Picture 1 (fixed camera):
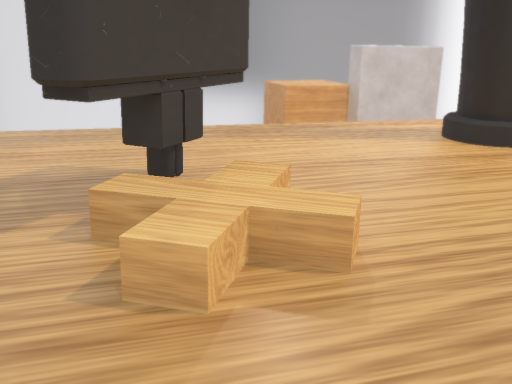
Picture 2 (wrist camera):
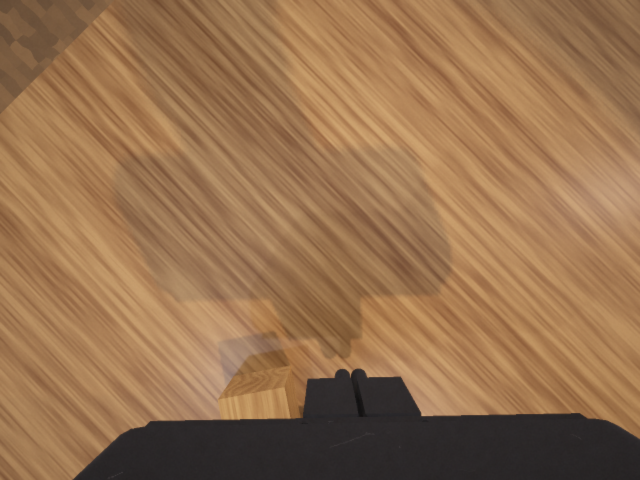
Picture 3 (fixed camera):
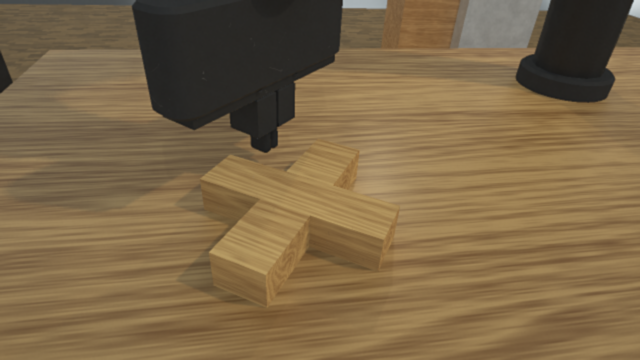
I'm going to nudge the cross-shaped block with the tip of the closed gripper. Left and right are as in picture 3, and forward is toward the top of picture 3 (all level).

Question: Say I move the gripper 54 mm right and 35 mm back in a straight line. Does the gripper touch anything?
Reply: Yes
